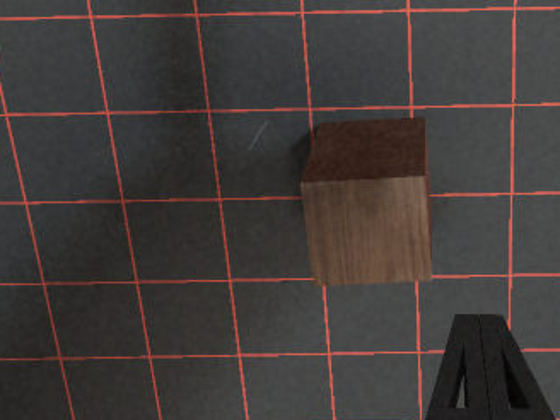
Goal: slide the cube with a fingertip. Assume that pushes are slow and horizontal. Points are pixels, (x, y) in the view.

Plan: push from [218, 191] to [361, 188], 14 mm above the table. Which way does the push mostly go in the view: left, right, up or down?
right

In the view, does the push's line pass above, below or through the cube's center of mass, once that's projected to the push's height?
Through it

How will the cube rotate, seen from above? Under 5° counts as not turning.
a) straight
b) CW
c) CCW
a
